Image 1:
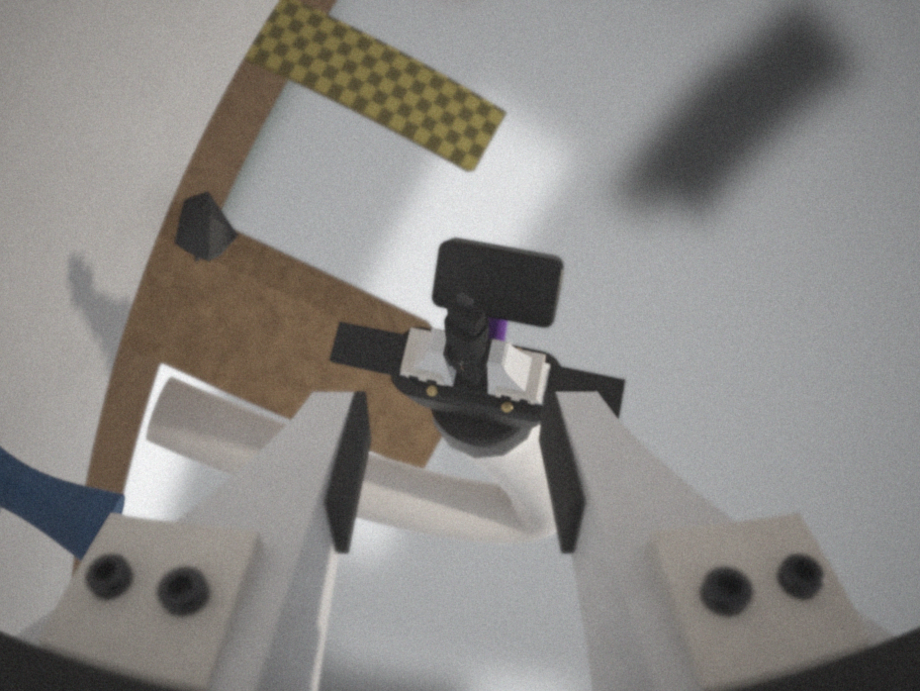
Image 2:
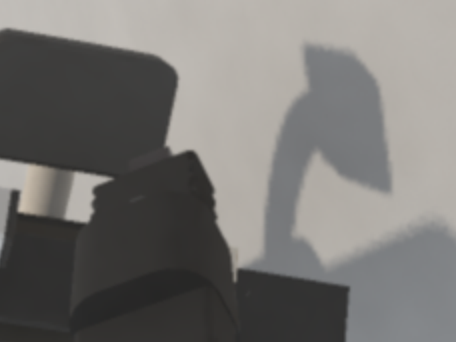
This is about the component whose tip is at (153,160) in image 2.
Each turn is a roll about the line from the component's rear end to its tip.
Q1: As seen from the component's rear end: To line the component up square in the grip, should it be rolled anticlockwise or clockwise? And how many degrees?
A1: 24.2 degrees clockwise
